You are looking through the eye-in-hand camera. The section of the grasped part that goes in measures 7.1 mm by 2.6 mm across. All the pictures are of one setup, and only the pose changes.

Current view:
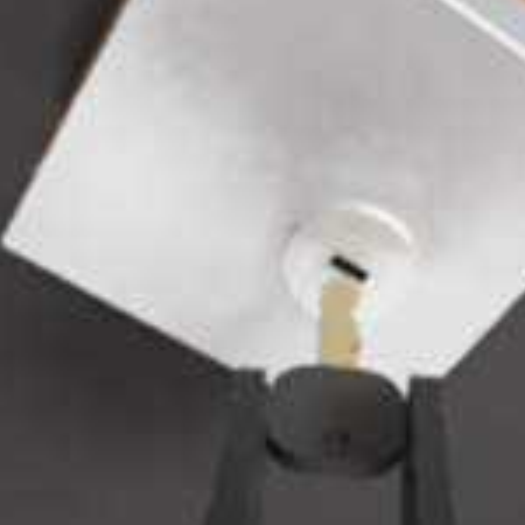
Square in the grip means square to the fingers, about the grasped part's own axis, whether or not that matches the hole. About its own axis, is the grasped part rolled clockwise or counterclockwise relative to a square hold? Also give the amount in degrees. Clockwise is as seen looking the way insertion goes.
clockwise, 4°
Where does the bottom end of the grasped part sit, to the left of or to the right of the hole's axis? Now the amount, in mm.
left, 1.1 mm
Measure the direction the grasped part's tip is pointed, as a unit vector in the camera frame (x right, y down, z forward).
[0.04, -0.69, 0.72]

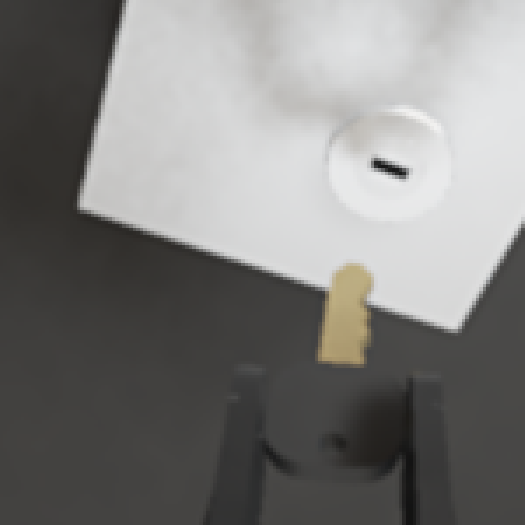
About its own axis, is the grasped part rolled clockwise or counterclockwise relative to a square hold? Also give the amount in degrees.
0°
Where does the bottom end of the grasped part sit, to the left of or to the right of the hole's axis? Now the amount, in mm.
left, 5.1 mm
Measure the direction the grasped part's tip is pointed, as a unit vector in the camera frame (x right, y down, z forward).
[0.11, -0.76, 0.64]

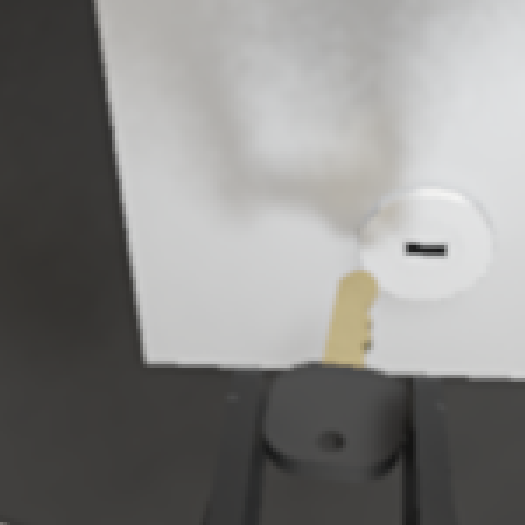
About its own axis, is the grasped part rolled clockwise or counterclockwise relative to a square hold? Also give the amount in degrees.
0°
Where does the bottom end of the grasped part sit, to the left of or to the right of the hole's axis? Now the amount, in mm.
left, 10.8 mm
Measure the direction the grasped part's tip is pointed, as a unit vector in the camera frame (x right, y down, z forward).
[0.14, -0.73, 0.67]

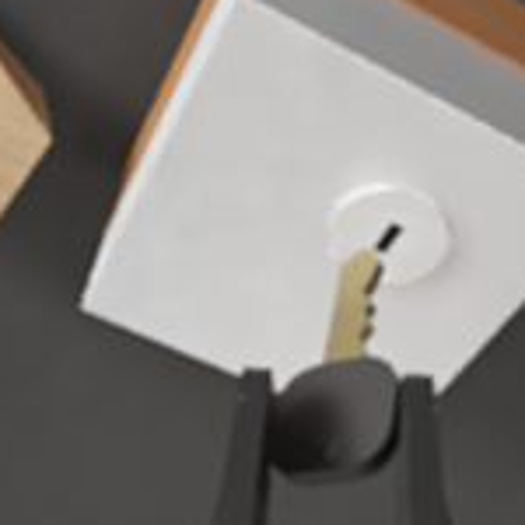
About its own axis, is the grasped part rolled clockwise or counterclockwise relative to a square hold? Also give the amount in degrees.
counterclockwise, 27°
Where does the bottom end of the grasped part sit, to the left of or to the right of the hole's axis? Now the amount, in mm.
left, 3.6 mm
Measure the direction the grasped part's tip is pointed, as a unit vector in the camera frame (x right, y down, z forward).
[0.16, -0.82, 0.55]

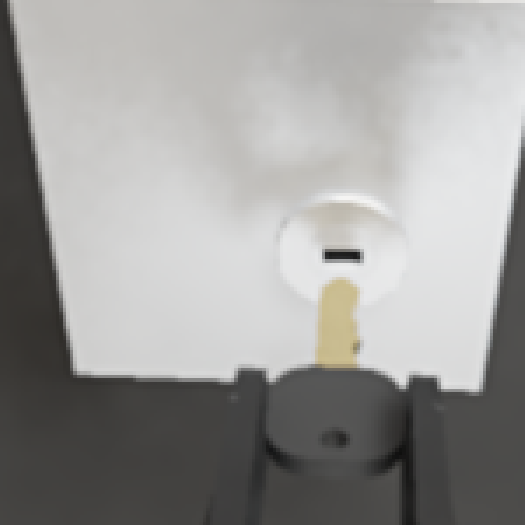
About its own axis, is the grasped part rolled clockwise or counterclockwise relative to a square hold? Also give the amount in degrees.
0°
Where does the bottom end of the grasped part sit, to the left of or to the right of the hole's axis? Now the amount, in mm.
0.0 mm
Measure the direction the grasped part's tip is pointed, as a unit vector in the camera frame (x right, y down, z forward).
[0.04, -0.69, 0.72]

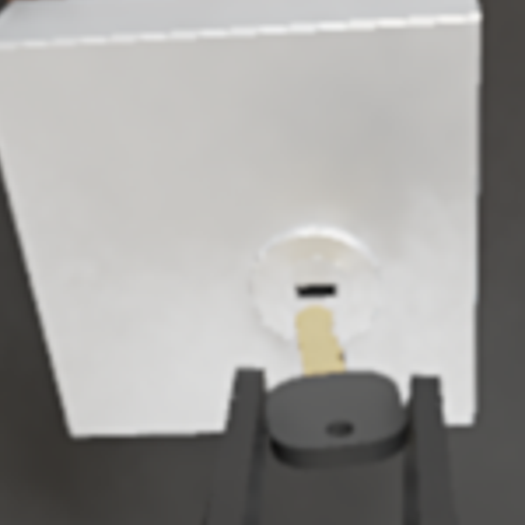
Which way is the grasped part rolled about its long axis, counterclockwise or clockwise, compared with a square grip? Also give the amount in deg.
counterclockwise, 6°
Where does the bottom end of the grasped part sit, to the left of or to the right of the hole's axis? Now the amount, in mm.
left, 0.1 mm
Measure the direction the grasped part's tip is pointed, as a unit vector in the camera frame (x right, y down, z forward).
[-0.10, -0.55, 0.83]
